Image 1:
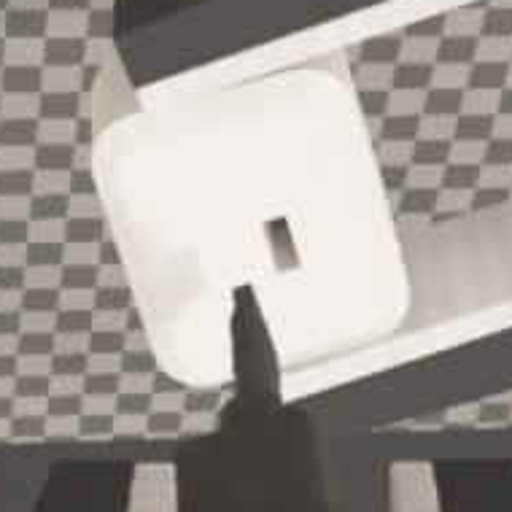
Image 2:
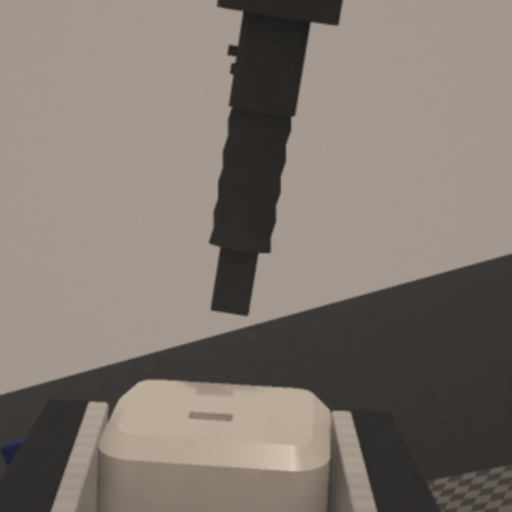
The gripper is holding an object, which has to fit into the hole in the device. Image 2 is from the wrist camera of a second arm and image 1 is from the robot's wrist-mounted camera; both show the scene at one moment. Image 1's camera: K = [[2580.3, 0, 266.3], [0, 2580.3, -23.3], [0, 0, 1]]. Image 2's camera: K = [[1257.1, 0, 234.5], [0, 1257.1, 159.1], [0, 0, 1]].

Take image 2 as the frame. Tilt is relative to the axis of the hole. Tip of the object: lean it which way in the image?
Right

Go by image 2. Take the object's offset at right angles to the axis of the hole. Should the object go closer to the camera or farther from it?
Closer

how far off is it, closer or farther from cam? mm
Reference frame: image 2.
farther, 2.8 mm

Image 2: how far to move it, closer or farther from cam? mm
closer, 2.8 mm

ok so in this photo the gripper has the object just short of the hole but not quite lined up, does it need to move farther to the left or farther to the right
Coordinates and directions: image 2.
farther to the left

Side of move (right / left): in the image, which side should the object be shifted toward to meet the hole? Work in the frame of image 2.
Left

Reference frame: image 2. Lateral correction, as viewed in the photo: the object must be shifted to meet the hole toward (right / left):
Left
